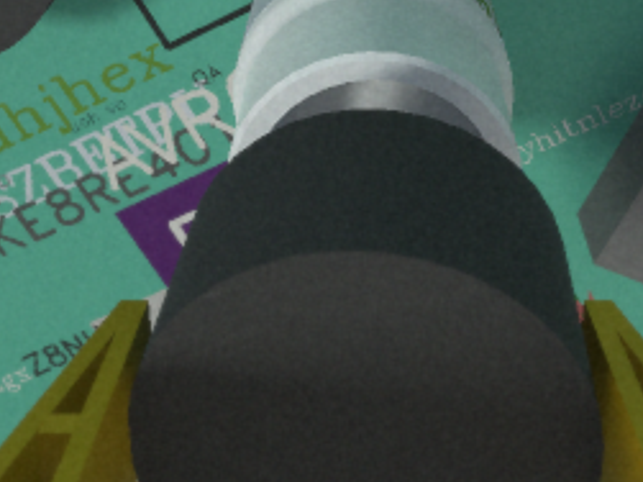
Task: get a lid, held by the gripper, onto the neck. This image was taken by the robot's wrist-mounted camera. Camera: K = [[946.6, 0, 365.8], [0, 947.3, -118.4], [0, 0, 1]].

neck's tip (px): (374, 188)
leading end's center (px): (374, 275)
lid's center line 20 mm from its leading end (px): (364, 414)
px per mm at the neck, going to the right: 7.4
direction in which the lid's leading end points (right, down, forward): [0.06, -0.30, 0.95]
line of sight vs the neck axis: 35°
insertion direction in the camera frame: [0.00, -0.30, 0.95]
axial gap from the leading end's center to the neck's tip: 14.9 mm
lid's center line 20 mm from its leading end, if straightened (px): (376, 414)
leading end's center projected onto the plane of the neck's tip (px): (373, 198)
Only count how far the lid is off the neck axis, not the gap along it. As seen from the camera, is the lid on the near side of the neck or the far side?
far
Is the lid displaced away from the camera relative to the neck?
Yes
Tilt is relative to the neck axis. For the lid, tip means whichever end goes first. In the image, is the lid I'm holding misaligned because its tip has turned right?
Yes
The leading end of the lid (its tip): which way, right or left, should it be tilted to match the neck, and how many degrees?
Left, 3°
